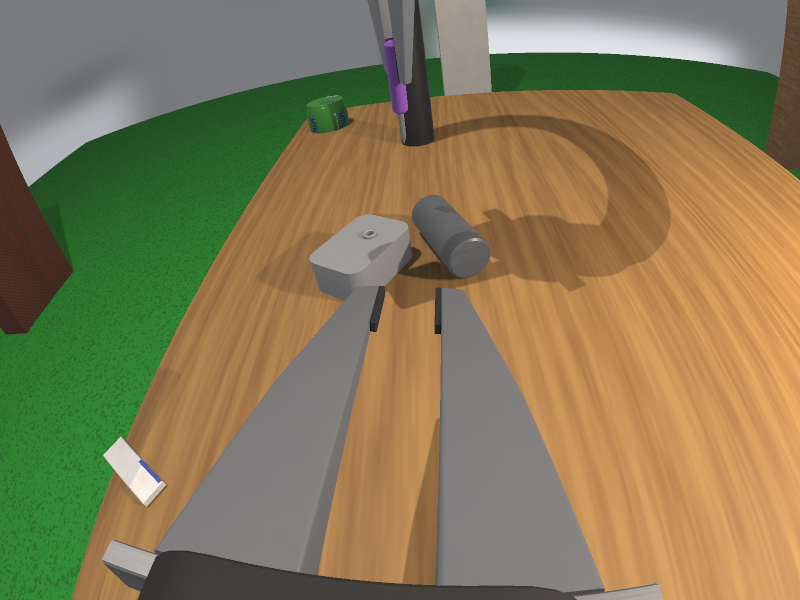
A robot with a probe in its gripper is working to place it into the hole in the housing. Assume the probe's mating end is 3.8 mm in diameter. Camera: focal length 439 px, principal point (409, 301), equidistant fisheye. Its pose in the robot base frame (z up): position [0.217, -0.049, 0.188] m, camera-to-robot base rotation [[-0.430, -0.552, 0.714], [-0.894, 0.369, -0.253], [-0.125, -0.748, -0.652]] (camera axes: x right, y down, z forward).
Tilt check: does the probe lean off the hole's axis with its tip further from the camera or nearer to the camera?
Further
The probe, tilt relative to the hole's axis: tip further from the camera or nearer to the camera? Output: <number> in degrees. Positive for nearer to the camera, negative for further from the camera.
-9
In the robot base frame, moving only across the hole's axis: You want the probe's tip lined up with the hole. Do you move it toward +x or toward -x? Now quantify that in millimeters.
0.1 mm +x
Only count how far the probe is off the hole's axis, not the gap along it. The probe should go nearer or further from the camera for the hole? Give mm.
Nearer, 11.4 mm.
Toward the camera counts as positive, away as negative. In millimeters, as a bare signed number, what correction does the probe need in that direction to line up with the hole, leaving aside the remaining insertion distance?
11.4
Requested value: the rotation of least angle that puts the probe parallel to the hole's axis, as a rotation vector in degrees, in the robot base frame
[2, 9, 0]
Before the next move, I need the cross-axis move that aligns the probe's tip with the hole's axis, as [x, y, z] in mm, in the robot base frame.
[0.1, 35.6, 0.0]
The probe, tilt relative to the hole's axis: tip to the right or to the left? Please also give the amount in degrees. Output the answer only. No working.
1° left
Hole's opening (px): (369, 232)
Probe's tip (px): (404, 143)
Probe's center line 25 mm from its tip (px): (400, 109)
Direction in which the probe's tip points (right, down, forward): [0.09, 0.64, 0.76]
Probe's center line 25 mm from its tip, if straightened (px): (399, 107)
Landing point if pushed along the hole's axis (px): (414, 216)
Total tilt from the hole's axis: 9°
